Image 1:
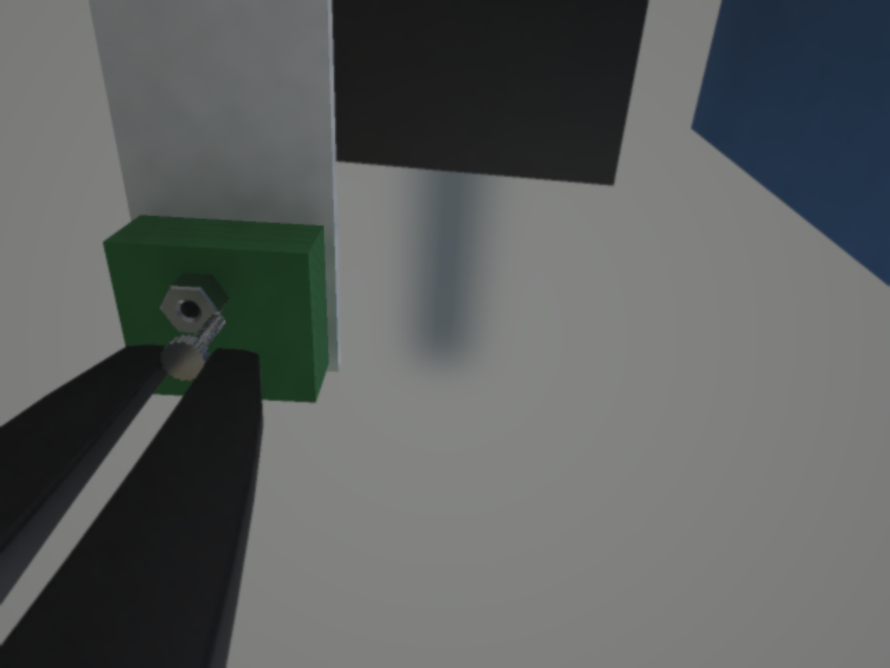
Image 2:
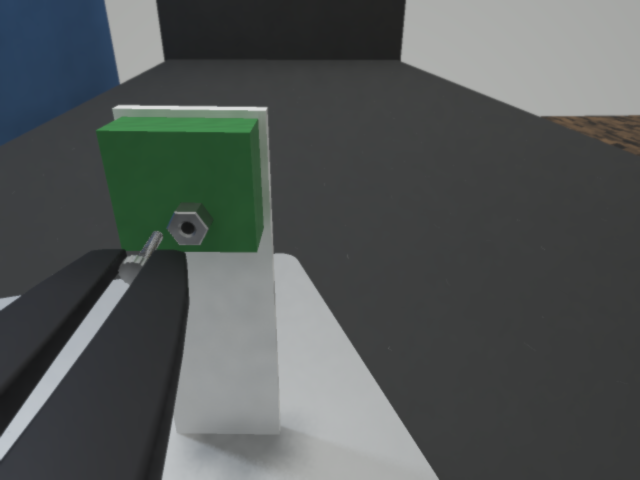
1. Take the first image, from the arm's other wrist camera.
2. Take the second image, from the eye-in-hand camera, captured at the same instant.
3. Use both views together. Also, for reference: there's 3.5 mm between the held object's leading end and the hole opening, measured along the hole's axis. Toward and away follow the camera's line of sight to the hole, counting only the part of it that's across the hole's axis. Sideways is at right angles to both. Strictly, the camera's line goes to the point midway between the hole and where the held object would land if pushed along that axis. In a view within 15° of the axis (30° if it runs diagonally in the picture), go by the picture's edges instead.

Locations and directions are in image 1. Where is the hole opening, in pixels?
[188, 311]
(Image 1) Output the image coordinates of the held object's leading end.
[217, 320]
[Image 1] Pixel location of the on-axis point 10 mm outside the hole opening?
[168, 336]
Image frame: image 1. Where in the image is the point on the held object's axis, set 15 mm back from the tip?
[187, 355]
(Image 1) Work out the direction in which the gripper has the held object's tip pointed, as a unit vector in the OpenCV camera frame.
[0.00, -0.41, 0.91]
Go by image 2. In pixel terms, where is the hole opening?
[187, 229]
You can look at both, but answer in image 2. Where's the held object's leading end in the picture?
[157, 235]
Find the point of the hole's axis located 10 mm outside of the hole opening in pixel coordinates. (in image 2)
[176, 246]
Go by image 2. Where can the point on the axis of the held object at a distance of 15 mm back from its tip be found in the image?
[137, 268]
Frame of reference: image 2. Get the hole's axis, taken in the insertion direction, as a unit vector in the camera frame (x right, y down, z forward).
[0.01, -0.46, 0.89]
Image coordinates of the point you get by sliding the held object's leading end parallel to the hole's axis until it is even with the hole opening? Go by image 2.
[162, 229]
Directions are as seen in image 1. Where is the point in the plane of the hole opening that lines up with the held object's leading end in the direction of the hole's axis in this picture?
[223, 312]
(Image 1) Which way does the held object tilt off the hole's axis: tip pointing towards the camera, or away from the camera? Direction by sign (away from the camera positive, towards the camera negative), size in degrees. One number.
4
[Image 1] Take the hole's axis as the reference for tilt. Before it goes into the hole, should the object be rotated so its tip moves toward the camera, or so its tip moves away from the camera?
It should be rotated so its tip moves toward the camera.
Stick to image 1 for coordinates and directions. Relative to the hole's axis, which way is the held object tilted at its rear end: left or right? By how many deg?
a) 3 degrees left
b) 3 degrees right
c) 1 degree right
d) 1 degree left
a
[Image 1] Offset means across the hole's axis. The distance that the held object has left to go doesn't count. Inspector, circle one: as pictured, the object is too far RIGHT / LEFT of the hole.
Right
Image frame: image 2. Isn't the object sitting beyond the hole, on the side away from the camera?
Yes
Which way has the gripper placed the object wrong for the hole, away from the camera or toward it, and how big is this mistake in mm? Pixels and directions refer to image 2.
Away from the camera, 4 mm.
